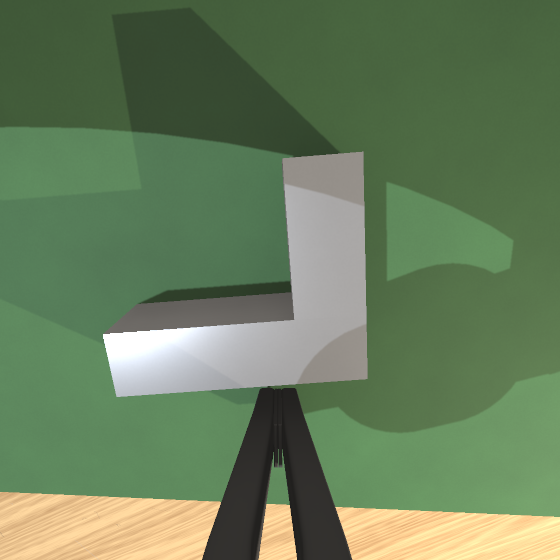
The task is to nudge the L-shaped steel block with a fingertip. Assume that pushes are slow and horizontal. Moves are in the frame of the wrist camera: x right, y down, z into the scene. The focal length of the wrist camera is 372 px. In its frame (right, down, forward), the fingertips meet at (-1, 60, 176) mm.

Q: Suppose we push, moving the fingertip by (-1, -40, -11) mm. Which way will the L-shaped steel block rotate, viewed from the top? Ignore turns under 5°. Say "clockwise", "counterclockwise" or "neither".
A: neither

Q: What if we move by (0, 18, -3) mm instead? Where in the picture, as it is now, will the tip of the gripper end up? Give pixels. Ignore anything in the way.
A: (278, 447)
